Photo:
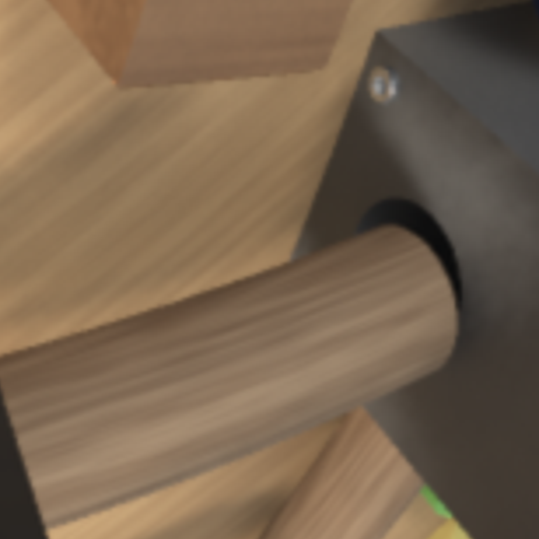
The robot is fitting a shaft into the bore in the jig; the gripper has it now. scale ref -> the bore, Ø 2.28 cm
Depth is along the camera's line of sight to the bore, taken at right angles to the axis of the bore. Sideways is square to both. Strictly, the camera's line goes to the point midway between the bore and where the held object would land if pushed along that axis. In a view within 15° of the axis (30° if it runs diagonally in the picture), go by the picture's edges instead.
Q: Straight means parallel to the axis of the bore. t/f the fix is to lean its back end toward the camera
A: true
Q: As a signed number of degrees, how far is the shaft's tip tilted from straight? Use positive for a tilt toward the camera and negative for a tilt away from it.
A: +4°
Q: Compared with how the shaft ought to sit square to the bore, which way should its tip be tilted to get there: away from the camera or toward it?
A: Away from the camera
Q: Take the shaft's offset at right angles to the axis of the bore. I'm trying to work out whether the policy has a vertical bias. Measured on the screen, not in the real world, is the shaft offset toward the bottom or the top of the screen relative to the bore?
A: Bottom
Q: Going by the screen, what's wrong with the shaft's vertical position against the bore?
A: It's low
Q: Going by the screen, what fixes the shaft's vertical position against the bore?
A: Bring it higher
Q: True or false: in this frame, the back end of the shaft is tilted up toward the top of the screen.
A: False
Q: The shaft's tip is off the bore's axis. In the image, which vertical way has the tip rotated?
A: Up
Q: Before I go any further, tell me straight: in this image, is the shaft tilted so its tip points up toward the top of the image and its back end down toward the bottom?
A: Yes
